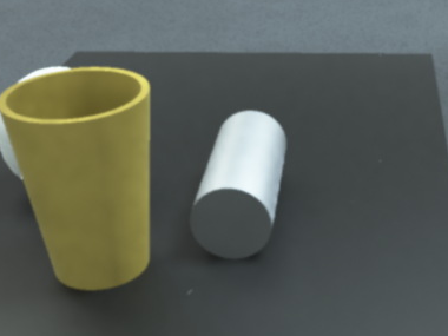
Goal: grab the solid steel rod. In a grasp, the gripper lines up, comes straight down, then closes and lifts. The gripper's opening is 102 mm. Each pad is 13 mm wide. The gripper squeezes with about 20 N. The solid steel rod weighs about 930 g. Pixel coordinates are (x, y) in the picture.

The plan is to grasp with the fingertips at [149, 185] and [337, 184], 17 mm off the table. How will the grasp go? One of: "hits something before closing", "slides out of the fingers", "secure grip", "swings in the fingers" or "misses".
secure grip
